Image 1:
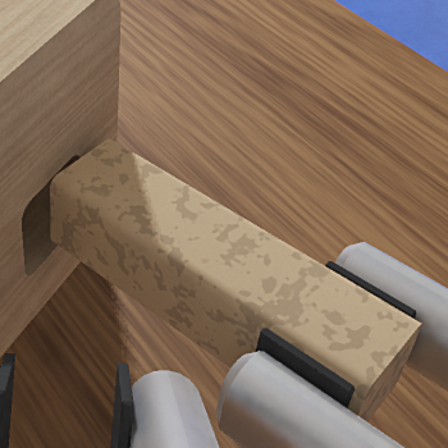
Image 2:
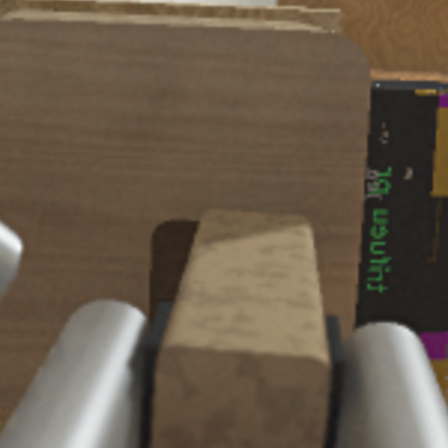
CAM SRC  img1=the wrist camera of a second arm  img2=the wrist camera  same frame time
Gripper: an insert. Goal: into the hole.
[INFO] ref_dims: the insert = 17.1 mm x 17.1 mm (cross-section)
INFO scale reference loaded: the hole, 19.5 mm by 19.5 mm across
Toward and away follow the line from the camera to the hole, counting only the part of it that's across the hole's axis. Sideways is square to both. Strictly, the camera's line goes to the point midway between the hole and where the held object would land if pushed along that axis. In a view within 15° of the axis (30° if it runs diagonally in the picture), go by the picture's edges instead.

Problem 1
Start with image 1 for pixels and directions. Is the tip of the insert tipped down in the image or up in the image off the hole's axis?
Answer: up
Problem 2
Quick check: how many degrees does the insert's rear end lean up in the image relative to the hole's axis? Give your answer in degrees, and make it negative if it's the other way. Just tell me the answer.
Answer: -8.0
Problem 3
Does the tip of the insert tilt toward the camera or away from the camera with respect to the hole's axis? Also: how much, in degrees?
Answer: away, 6.6°
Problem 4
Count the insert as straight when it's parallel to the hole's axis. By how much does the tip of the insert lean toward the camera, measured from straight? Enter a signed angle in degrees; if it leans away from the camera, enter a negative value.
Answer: -6.6°
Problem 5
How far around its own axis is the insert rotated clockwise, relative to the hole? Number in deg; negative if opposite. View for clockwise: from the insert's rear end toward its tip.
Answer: 1.6
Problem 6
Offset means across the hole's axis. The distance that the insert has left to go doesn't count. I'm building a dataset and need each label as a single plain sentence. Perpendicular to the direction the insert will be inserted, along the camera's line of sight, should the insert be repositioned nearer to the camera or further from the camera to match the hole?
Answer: It should be repositioned nearer to the camera.
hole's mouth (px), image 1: (53, 215)
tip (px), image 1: (81, 190)
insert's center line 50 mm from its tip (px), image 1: (312, 340)
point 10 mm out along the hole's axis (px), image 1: (97, 236)
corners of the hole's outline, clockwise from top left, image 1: (80, 148), (81, 219), (25, 282), (20, 211)
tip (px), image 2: (252, 265)
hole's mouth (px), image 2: (211, 280)
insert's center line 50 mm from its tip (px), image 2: (242, 385)
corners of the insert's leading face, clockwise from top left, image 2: (201, 207), (312, 216), (302, 322), (193, 313)
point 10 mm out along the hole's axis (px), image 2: (219, 299)
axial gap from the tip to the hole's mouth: 2.7 mm
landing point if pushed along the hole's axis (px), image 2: (249, 261)
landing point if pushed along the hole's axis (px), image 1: (69, 185)
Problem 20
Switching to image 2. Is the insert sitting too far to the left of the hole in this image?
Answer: No
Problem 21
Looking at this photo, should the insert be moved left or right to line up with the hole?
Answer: It should be moved left.
